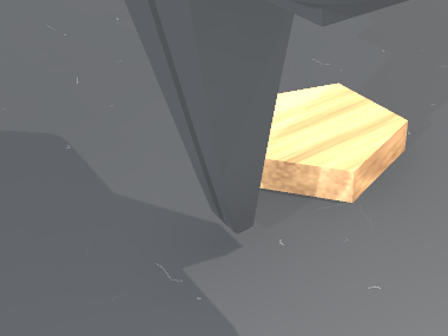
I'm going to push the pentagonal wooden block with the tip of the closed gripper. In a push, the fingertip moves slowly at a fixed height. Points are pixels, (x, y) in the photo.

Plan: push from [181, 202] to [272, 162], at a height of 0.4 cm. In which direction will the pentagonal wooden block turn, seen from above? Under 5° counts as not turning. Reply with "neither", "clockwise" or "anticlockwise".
neither
